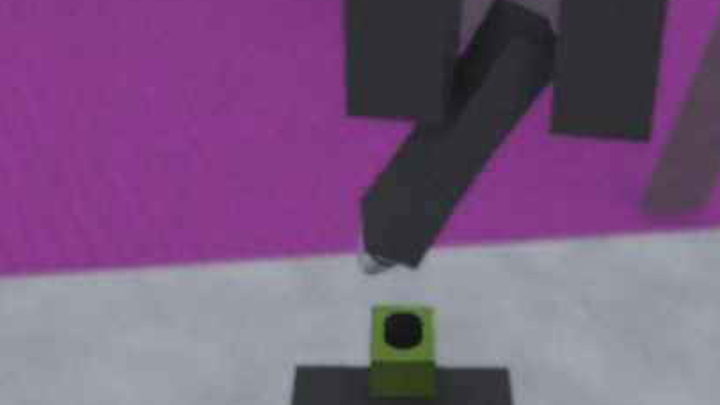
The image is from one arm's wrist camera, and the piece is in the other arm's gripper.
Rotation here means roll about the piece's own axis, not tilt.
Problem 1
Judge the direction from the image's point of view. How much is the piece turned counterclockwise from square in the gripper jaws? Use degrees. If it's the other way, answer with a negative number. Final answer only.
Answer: 19
